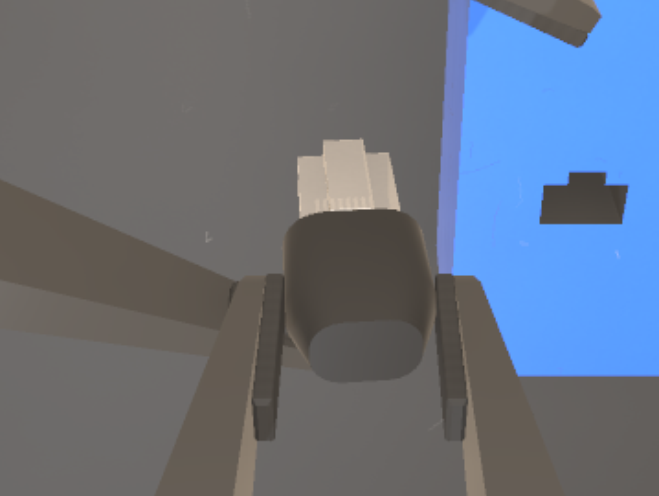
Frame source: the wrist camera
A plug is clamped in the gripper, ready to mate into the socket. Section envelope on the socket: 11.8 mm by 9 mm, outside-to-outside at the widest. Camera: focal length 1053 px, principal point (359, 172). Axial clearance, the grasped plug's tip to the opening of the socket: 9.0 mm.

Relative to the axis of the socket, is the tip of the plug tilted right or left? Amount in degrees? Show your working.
Tip at (343, 175)
30 mm back along its center line: (364, 336)
If it were straight, that would be at (339, 336)
The difference has a component of 24.1 px right
At about 9.47 px/mm, that's 24.1 / 9.47 = 2.5 mm
Its back end leans asin(2.5 / 30) = 5° that way, so its tip points left
Answer: 5° left
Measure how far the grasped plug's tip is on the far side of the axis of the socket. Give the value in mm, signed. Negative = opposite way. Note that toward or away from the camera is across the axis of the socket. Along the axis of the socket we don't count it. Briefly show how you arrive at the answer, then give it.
Tip at (343, 175), socket at (583, 204)
Gap along the axis ≈ 9.0 mm
Pushed straight in, it lands at (344, 137)
Its miss has a component of 101.2 px to the near side
Scale that way ≈ 5.97 px/mm
Offset = 101.2 / 5.97 = 17.0 mm
Answer: -17.0
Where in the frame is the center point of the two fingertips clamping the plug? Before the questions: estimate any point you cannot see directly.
(359, 291)
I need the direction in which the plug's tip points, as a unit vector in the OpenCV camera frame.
[-0.09, -0.56, 0.82]
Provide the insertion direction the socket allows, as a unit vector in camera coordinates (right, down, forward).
[0.00, -0.56, 0.83]
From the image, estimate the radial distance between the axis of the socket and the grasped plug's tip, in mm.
35.5
